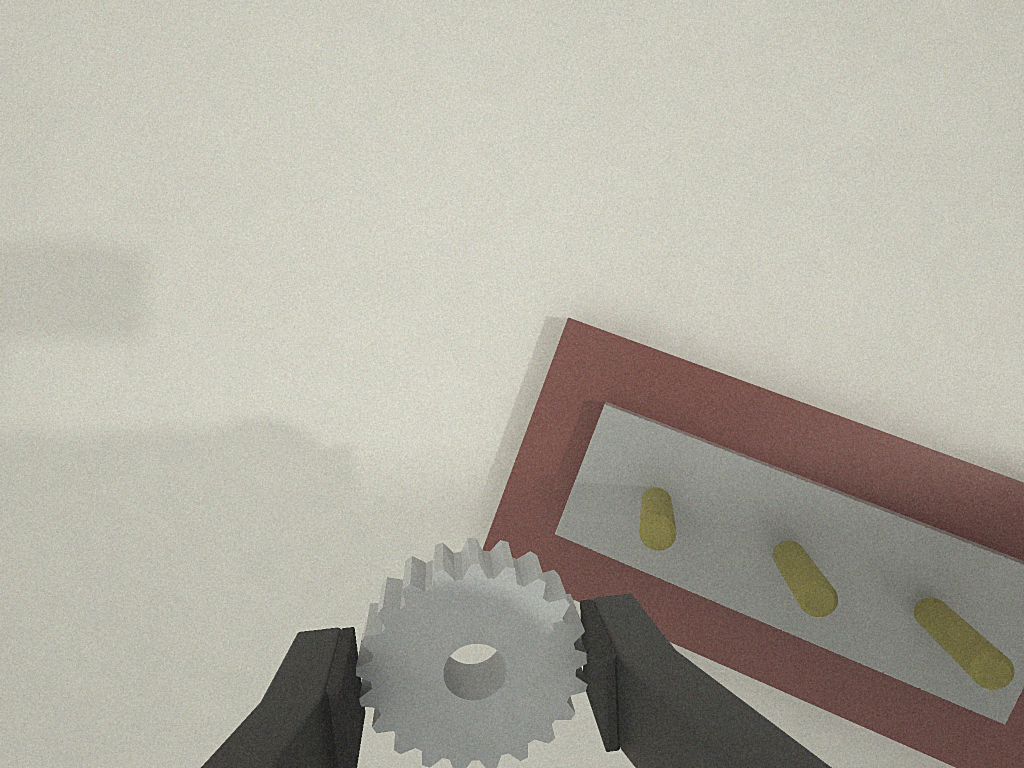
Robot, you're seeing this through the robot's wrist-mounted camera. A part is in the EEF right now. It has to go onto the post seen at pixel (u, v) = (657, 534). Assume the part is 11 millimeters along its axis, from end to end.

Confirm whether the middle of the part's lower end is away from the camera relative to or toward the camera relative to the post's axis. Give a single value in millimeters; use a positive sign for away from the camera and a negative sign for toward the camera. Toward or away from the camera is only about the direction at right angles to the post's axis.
10

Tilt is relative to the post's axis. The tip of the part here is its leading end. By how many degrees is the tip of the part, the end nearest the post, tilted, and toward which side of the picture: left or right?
19° to the left

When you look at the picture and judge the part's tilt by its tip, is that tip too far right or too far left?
The tip is too far left.

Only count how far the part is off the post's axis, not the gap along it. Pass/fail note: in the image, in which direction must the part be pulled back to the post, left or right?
Right

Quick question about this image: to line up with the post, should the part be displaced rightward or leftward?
It should be displaced rightward.

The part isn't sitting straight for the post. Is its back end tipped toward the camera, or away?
Away

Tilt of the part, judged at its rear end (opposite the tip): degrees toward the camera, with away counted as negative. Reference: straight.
-4°
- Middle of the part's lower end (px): (472, 638)
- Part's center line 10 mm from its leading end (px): (474, 668)
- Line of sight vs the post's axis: 16°
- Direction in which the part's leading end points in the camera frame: [-0.11, -0.21, 0.97]
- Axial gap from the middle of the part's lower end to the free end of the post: 83 mm
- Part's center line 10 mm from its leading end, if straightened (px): (458, 660)
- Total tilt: 20°
